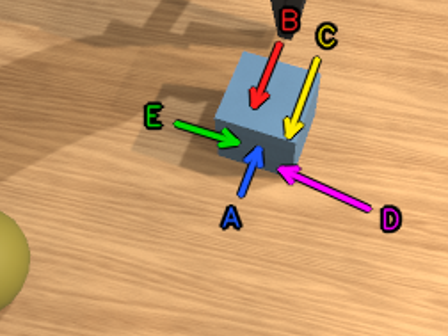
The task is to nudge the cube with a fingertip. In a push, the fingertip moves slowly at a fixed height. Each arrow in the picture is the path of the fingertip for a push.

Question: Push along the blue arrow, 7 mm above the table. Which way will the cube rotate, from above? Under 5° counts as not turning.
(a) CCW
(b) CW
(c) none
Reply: c
